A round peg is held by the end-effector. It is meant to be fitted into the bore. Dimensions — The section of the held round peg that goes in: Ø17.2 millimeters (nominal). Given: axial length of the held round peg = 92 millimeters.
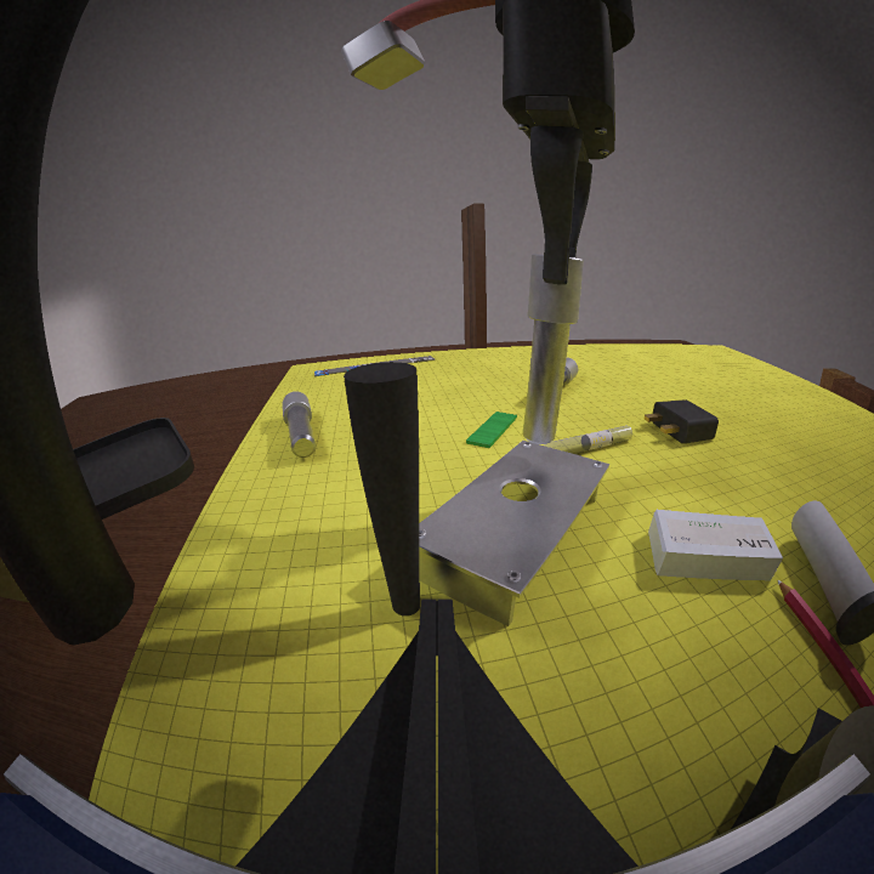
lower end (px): (538, 438)
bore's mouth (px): (520, 489)
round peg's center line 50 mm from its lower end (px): (550, 343)
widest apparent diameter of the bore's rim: 37 px
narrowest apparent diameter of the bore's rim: 20 px
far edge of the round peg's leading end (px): (538, 433)
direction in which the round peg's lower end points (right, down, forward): [-0.02, 0.90, 0.43]
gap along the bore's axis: 11.5 mm
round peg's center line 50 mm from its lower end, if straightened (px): (543, 343)
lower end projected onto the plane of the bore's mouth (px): (536, 458)

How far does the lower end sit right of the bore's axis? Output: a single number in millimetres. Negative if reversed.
6.9

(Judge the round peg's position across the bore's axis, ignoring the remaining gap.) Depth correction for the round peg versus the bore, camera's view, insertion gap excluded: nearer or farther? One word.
nearer

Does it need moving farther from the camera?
No.
